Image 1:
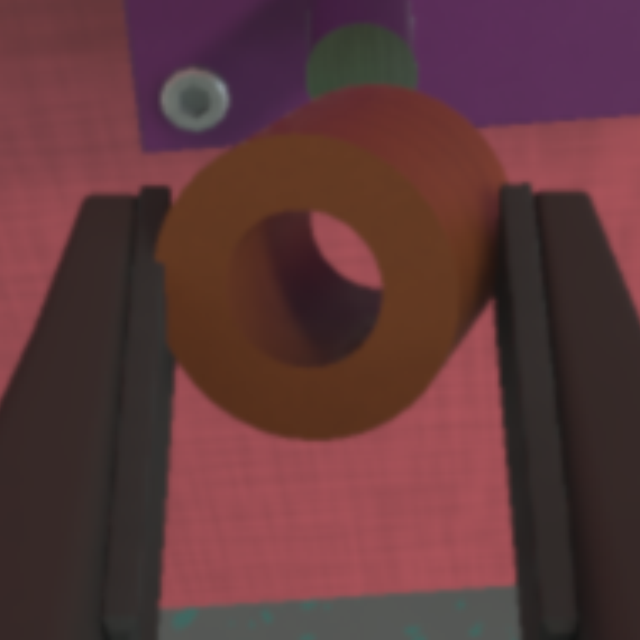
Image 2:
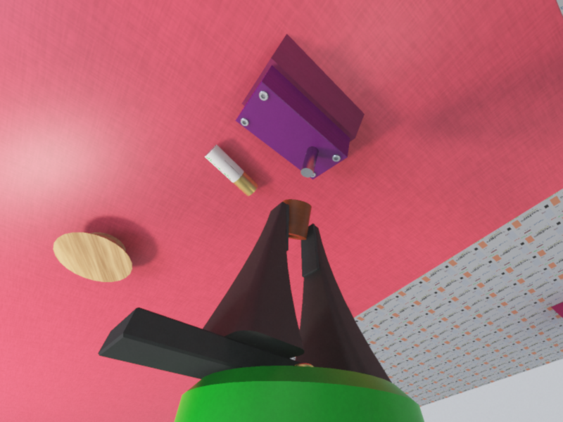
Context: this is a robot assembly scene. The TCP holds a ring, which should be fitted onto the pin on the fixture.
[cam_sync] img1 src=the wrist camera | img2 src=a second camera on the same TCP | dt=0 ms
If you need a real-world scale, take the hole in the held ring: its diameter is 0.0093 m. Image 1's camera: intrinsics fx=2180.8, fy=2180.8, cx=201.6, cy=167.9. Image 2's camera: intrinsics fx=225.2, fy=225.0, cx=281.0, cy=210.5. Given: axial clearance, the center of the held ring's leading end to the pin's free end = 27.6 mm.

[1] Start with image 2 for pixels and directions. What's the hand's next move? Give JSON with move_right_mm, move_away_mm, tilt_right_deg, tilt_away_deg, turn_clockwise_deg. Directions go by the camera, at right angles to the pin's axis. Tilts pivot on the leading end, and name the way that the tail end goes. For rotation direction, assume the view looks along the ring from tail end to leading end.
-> {"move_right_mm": 0.9, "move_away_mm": 0.1, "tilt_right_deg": -4, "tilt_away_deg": -18, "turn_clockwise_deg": 0}
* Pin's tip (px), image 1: [361, 76]
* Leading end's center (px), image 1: [379, 219]
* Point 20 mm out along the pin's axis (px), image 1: [366, 179]
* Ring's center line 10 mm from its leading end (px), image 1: [343, 252]
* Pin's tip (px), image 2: [306, 172]
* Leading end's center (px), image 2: [297, 204]
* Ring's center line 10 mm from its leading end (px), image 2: [294, 220]
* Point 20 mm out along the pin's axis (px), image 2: [300, 195]
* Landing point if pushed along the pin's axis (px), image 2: [305, 172]
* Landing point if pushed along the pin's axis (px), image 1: [371, 71]
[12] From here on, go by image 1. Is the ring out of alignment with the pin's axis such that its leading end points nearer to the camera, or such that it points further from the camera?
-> Further
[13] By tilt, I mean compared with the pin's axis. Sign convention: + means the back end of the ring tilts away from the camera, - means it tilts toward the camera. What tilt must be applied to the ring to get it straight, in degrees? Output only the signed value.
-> +13.3
